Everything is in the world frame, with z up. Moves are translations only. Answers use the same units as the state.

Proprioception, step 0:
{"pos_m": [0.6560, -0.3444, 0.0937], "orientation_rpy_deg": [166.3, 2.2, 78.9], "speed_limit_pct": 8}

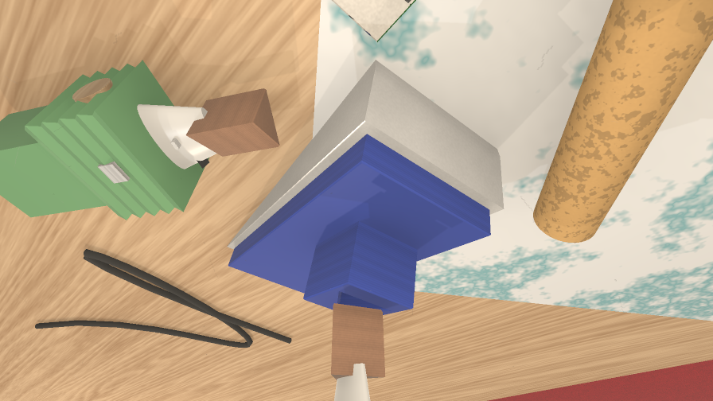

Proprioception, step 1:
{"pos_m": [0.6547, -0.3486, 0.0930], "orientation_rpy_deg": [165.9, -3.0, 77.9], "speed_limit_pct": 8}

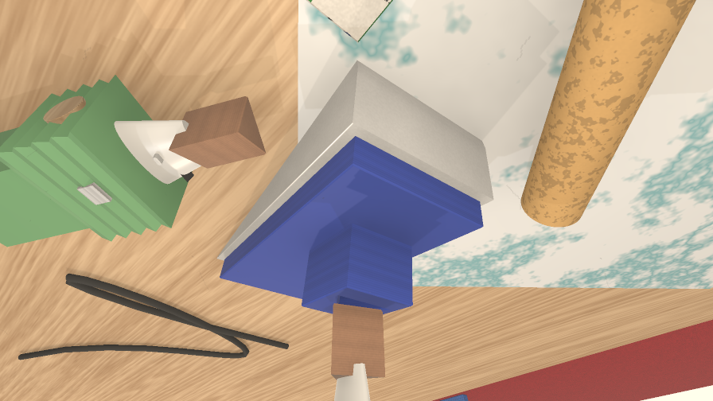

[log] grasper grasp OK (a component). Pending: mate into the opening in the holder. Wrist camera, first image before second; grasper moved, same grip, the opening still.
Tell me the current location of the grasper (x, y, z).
[0.6547, -0.3486, 0.0930]
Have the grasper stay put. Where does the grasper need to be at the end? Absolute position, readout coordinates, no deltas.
[0.6547, -0.3486, 0.0930]
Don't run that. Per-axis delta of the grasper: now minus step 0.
[-0.0013, -0.0042, -0.0007]
